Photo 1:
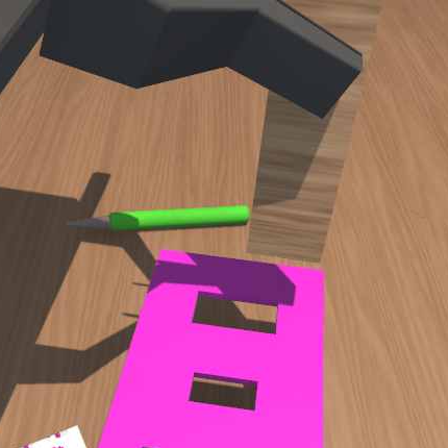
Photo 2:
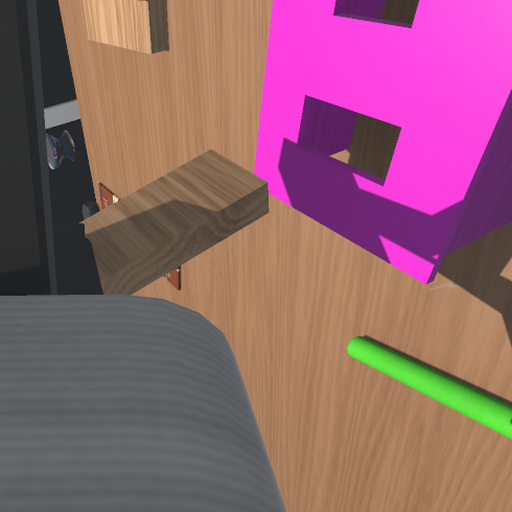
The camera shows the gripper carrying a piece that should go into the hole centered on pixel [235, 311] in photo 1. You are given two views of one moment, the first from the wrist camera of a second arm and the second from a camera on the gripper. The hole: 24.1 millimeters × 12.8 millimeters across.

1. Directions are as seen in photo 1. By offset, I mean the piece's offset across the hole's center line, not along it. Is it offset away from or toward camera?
Away
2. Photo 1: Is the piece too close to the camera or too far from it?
Too far
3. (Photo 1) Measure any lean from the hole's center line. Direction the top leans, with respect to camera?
Away from the camera.
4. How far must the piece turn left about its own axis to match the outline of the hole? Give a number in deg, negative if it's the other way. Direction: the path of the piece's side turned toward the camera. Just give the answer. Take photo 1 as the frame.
-1
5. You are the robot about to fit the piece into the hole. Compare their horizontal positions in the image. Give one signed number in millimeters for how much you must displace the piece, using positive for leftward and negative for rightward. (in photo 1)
+10.5 mm
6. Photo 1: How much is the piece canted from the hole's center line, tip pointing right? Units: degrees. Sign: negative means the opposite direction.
0
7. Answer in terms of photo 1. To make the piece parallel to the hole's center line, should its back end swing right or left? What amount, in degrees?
0°
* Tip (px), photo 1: (283, 250)
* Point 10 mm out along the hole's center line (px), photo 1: (238, 287)
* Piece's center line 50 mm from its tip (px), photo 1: (321, 48)
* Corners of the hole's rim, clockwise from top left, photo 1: (198, 290), (278, 301), (275, 334), (191, 322)
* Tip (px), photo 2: (239, 179)
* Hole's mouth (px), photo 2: (342, 138)
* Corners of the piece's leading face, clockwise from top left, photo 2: (211, 148), (268, 182), (269, 212), (215, 177)
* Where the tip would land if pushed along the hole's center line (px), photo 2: (299, 157)
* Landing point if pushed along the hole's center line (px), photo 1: (274, 296)
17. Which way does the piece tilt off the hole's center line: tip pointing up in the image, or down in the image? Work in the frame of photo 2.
Up
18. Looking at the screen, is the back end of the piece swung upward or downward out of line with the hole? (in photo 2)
downward
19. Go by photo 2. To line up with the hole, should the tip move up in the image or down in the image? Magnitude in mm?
Up, 0.5 mm
